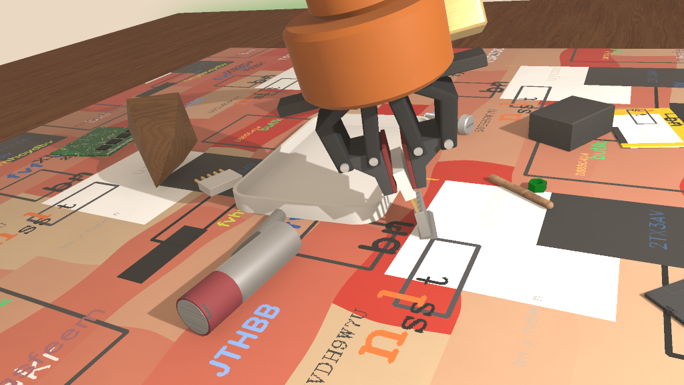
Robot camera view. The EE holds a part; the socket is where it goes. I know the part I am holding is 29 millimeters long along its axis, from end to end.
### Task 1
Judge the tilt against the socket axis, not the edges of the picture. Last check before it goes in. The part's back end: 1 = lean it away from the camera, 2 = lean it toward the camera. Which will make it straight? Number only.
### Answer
1
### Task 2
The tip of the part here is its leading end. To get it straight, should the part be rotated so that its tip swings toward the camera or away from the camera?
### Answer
Toward the camera
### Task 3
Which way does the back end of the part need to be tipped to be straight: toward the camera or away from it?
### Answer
The back end needs to be tipped away from the camera.
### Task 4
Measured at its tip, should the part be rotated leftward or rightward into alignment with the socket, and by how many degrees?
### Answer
Leftward, 7°
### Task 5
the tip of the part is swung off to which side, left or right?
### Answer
right
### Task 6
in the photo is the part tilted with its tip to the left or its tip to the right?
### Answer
right
